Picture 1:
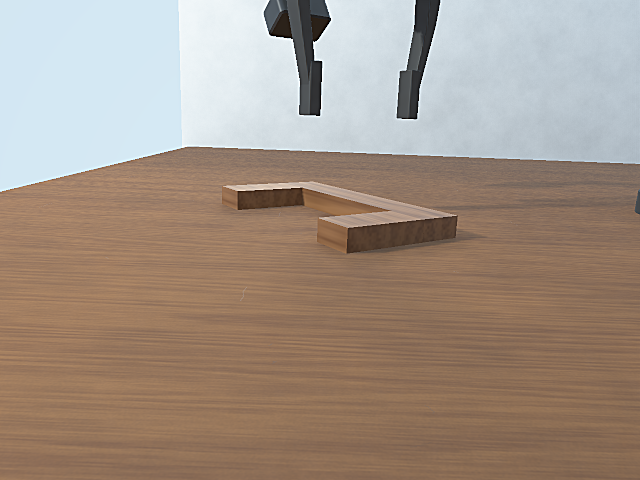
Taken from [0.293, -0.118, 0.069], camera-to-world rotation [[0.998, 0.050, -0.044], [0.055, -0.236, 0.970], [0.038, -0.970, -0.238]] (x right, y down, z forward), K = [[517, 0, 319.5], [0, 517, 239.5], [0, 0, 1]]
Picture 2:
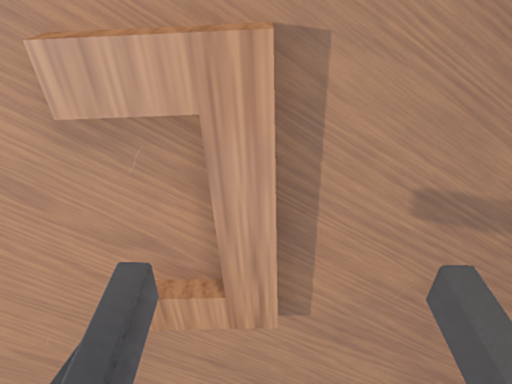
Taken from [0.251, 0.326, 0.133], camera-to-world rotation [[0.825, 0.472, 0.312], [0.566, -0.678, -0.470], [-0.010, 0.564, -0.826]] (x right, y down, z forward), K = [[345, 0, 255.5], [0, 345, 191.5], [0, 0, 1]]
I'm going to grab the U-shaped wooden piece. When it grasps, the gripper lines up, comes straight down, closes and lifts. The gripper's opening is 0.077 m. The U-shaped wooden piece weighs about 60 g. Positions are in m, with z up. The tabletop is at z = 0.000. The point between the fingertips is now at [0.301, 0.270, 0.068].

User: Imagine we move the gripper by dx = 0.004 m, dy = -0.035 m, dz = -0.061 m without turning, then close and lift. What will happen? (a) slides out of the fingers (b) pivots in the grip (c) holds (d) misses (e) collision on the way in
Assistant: c
